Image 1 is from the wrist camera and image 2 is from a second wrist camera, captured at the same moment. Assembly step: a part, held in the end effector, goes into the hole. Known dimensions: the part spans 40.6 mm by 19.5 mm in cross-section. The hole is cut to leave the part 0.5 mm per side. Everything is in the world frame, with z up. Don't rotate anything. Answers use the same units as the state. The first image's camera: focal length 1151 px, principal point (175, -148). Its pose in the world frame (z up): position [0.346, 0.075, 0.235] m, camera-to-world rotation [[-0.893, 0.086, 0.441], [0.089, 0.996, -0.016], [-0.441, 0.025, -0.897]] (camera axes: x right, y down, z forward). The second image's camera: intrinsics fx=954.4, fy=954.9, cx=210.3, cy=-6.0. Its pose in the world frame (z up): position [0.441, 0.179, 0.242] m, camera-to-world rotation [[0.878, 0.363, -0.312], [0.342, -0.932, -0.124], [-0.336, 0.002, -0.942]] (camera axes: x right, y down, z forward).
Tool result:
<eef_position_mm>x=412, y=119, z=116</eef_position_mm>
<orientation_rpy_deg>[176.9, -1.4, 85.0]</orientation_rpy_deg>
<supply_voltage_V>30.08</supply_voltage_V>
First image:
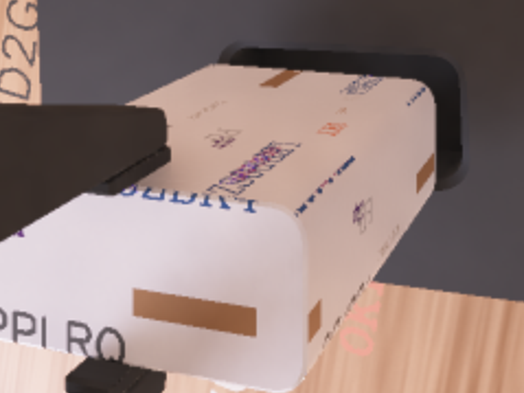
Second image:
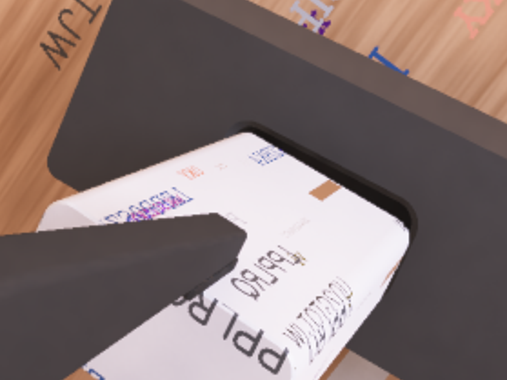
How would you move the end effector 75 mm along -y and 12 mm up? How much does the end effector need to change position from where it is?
x=0, y=-75, z=12
